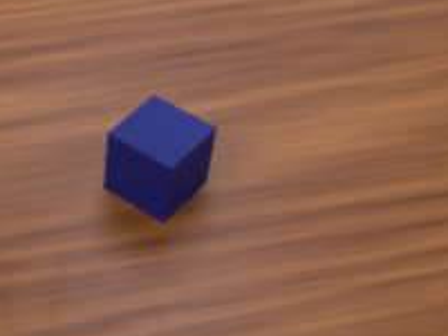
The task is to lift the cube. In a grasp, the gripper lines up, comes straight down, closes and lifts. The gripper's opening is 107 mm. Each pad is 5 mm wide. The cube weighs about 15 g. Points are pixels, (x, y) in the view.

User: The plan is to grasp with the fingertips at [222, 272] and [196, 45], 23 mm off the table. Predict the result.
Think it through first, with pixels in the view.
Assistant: Way in: clear.
The fingers overlap it by 2 mm from their tips.
They only catch its edge, so the first finger pushes it aside.
Answer: A finger catches its edge, and pushes it aside.
